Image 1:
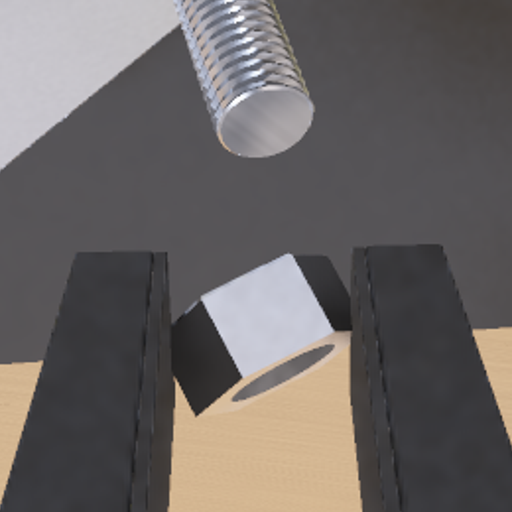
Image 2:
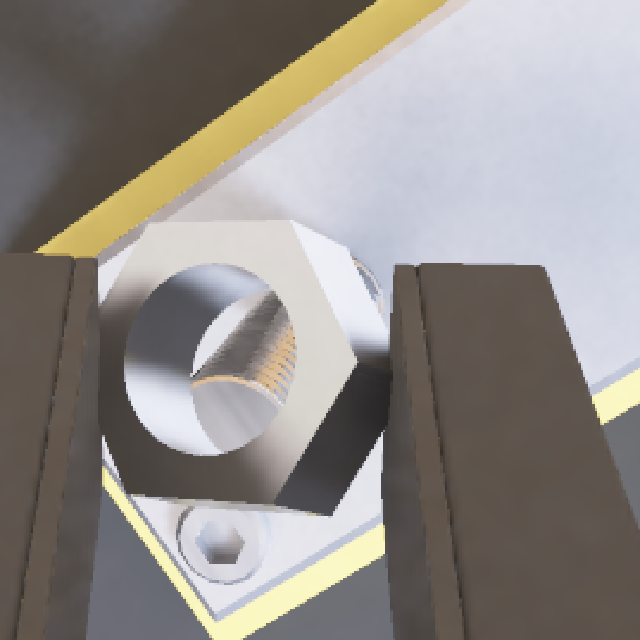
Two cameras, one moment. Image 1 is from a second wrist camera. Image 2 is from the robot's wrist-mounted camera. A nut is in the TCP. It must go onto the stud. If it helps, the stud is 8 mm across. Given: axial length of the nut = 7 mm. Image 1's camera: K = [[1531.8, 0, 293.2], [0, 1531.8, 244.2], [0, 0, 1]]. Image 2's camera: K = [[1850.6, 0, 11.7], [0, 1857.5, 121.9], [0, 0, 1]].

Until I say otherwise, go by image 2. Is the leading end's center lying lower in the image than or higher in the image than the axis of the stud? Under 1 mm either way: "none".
higher
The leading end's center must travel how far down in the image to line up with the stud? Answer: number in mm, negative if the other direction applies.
+7
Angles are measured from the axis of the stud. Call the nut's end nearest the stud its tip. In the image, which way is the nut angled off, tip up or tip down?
Tip down
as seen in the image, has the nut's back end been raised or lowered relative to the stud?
it's been raised.
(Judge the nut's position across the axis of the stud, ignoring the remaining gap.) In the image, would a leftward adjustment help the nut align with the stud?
Yes
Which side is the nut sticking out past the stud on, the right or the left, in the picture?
right
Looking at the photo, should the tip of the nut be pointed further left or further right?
It should be pointed further left.
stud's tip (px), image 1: [266, 124]
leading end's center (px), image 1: [241, 295]
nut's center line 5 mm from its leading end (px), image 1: [272, 352]
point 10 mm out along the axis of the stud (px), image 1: [299, 217]
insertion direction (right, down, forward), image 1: [-0.25, -0.74, 0.63]
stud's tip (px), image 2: [227, 443]
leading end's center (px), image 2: [271, 378]
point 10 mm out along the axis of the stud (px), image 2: [181, 507]
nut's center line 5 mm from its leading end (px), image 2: [225, 363]
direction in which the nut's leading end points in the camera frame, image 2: [0.55, 0.25, 0.80]
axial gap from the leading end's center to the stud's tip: 10 mm
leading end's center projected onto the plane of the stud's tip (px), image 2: [312, 323]
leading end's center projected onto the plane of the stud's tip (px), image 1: [212, 198]
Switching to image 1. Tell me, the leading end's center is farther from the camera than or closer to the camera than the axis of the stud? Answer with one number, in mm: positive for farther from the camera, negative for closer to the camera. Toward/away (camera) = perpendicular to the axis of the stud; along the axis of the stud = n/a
+6
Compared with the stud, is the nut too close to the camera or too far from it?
Too far
